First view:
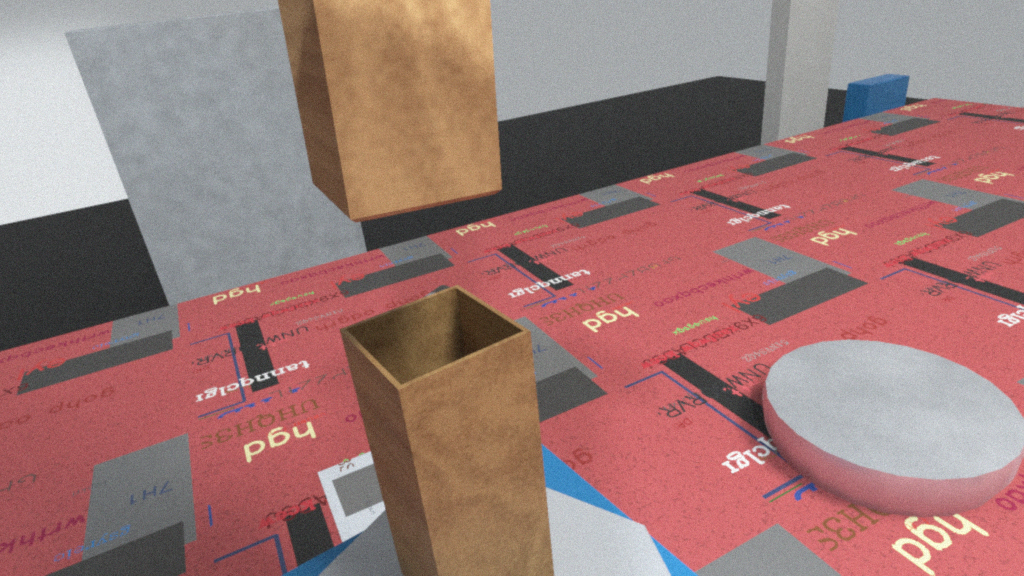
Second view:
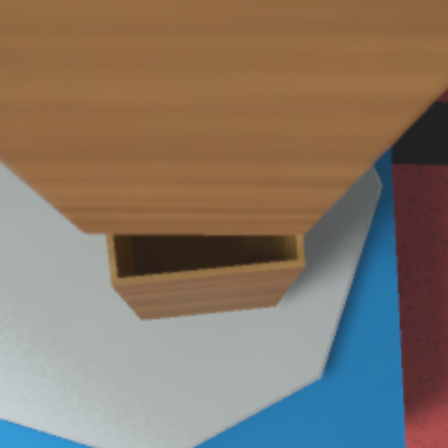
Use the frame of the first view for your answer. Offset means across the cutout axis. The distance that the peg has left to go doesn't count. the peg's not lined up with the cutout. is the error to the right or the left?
to the left
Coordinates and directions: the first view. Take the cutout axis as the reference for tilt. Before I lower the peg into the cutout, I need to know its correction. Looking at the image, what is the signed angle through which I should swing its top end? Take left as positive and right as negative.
3°
